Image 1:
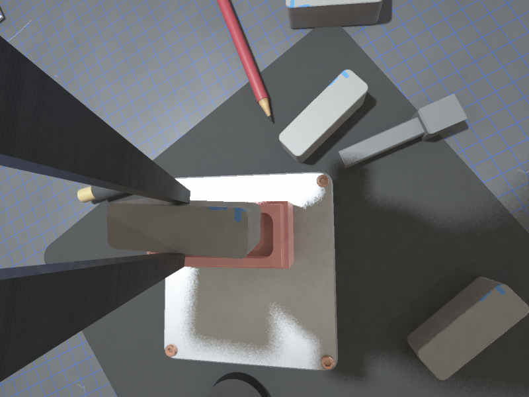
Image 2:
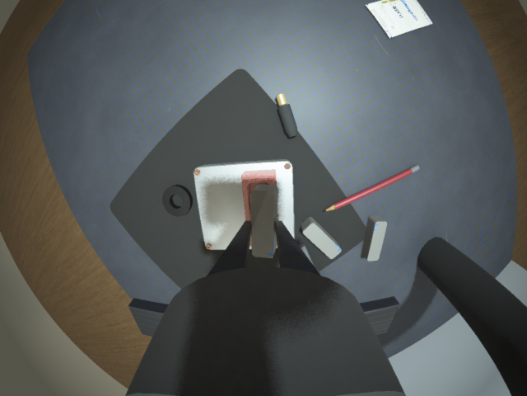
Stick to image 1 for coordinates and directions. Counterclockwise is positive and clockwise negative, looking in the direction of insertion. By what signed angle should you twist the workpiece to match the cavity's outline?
+4°
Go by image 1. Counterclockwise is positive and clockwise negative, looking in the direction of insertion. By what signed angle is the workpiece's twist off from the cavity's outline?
-4°
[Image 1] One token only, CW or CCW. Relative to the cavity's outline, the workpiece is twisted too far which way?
CW
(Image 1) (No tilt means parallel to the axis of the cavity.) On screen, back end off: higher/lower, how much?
Lower, 9°
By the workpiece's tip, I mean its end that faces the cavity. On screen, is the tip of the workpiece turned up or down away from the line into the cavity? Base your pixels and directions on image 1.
up
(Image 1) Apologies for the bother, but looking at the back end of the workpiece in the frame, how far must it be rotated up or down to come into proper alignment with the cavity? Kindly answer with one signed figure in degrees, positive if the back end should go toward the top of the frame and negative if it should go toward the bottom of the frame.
+9°
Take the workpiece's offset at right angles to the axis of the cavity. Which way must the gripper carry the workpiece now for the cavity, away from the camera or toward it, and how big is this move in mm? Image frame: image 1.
Toward the camera, 1.5 mm.
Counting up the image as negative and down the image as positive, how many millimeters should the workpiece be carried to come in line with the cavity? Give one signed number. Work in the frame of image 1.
+6.7 mm
